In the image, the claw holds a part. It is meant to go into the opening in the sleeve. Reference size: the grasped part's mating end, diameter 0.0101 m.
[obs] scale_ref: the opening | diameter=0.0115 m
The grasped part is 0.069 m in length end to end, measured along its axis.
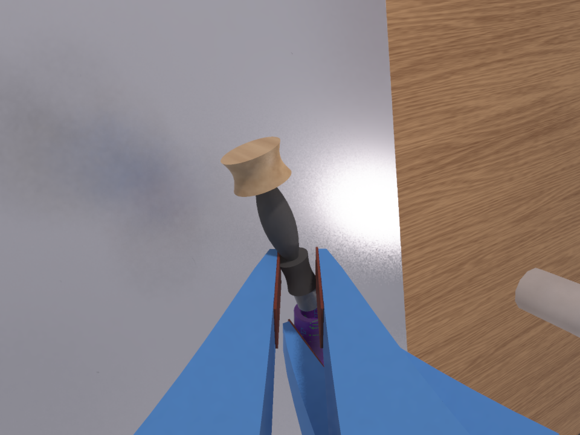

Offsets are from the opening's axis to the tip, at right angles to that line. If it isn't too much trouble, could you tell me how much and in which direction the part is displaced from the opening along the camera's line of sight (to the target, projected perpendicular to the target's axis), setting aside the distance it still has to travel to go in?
9.2 mm toward the camera
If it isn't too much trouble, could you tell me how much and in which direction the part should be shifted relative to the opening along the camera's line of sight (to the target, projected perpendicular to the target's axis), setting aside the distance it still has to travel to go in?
9.2 mm away from the camera
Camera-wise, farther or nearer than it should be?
Nearer
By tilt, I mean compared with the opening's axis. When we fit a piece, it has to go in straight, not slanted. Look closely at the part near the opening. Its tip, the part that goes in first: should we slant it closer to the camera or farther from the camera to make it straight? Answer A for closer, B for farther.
A
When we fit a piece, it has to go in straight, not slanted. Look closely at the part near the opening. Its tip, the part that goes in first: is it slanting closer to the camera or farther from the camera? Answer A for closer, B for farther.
B
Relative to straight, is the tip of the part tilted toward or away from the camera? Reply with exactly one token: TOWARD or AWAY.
AWAY
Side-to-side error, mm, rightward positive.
-1.5 mm
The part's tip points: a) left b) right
b
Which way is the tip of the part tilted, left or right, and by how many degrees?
Right, 17 degrees
